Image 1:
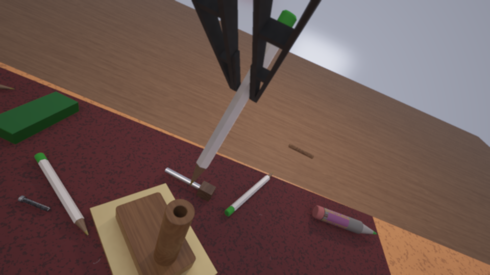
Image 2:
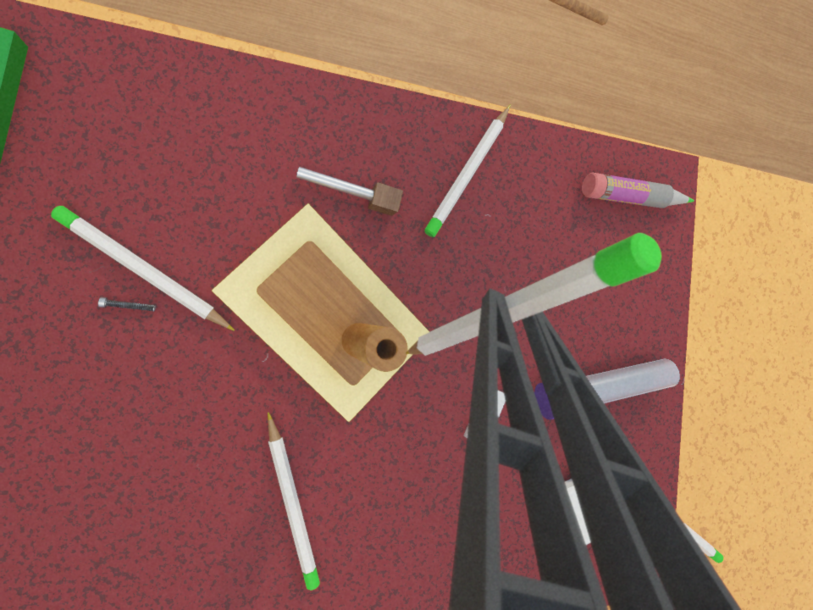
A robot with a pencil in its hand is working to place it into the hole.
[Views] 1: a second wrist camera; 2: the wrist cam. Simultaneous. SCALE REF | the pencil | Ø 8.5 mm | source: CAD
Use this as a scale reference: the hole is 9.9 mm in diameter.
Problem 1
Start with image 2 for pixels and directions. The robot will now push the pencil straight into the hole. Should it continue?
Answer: No. Swing the pencil's tail end 9 degrees left and 15 degrees toward the bottom of the picture, pivoting on its leading end. Shift the pencil 1 mm left and 1 mm toward the bottom of the picture. Then push it straight in.
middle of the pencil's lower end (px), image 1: (190, 184)
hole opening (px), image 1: (180, 211)
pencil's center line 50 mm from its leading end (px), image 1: (226, 122)
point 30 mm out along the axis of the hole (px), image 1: (188, 186)
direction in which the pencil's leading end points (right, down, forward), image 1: [-0.50, 0.80, 0.33]
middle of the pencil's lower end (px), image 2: (406, 353)
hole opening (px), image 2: (386, 349)
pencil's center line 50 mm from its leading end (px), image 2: (472, 325)
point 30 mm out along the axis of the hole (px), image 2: (404, 355)
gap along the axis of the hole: 31 mm
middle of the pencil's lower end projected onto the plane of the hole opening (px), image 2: (388, 347)
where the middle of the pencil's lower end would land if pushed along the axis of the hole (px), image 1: (181, 210)
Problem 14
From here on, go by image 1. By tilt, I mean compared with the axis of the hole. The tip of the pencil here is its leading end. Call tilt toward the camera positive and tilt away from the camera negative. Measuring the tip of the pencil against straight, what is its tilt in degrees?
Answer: +15°
